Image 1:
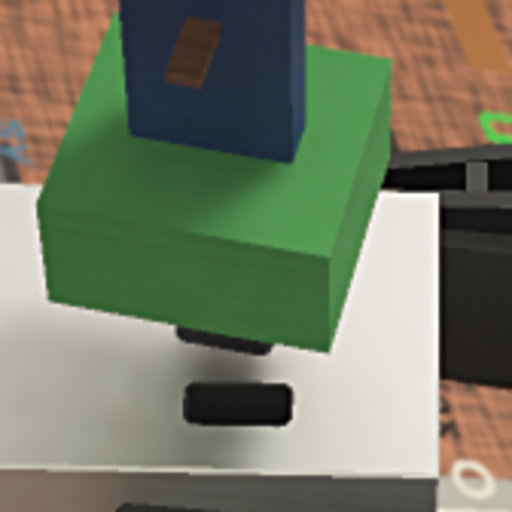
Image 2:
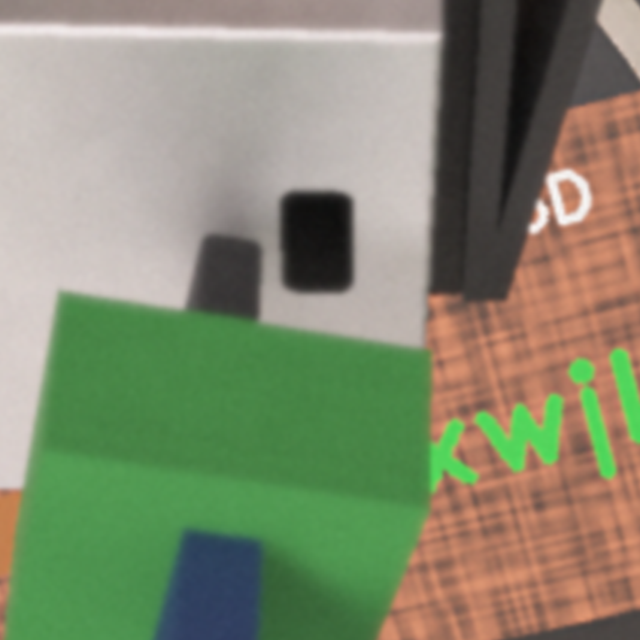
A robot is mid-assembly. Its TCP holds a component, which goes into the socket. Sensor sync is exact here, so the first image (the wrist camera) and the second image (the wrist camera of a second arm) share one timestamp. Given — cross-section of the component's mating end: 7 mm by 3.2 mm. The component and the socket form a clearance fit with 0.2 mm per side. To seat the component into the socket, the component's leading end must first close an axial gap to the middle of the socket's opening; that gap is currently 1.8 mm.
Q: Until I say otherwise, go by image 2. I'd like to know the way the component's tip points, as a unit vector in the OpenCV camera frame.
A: [0.02, -0.87, 0.49]

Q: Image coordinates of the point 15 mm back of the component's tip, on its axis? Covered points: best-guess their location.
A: (208, 514)

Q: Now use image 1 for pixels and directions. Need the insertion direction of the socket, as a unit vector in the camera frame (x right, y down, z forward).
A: [0.00, 0.60, 0.80]

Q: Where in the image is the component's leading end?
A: (227, 332)

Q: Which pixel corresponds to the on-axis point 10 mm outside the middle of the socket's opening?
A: (234, 309)

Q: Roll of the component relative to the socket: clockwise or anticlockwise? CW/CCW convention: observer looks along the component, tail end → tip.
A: clockwise

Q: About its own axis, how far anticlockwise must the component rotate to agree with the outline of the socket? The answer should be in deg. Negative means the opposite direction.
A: 12

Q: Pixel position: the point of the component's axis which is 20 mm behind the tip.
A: (218, 130)

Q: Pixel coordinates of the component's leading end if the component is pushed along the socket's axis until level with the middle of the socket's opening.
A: (228, 349)

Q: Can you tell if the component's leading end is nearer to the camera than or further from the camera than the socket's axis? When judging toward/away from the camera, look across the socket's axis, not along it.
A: further

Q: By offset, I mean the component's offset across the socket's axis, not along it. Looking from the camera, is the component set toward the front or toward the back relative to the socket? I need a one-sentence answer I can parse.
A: It is set toward the back.

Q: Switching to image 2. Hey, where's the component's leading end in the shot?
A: (222, 280)

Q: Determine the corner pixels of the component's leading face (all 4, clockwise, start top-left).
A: (202, 228), (265, 239), (240, 330), (180, 320)

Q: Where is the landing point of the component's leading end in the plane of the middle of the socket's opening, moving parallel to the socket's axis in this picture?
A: (223, 254)

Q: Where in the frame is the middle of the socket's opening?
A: (317, 243)

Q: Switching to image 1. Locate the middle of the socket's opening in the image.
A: (238, 403)

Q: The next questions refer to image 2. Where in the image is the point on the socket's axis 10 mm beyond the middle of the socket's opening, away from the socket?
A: (311, 394)
